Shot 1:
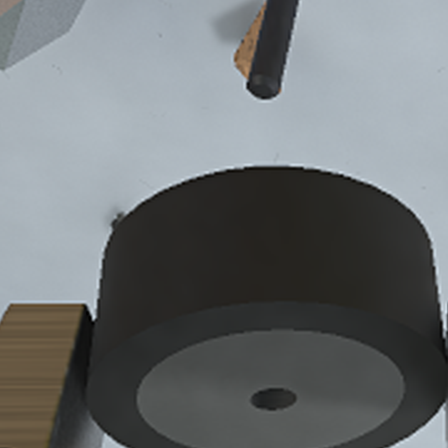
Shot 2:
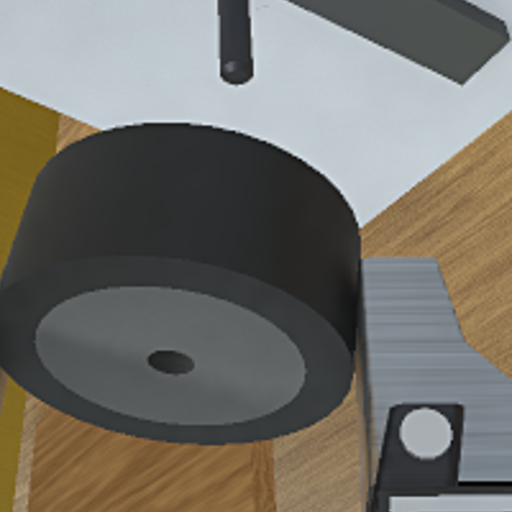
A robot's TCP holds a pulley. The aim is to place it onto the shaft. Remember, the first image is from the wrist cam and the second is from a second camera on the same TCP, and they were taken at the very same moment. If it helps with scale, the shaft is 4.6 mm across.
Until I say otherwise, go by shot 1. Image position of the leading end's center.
[272, 266]
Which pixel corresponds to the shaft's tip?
[262, 91]
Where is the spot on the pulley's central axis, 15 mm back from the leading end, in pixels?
[273, 380]
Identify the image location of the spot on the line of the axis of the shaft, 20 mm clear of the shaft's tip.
[235, 208]
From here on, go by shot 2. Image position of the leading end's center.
[197, 229]
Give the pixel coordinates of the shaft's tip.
[237, 77]
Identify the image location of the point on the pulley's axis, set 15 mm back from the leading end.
[174, 343]
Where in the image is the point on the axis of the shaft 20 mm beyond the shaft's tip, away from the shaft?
[242, 192]
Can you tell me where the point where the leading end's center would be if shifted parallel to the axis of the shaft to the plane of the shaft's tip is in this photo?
[196, 69]
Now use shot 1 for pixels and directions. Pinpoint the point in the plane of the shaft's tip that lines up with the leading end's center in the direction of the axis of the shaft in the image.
[302, 104]
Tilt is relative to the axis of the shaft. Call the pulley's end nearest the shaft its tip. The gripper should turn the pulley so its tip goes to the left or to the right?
So the tip goes to the right.
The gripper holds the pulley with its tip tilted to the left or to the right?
The tip is tilted to the left.
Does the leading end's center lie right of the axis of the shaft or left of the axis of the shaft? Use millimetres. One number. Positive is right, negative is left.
5.7
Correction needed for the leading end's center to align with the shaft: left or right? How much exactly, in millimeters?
left, 5.7 mm
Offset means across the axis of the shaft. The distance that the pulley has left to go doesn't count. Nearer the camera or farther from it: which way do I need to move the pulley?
Nearer the camera.
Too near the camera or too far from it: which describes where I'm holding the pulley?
Too far from it.
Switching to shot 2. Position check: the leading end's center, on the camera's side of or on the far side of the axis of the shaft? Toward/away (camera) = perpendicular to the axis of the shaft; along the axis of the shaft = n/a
camera's side
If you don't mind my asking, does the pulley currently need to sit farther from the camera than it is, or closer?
farther
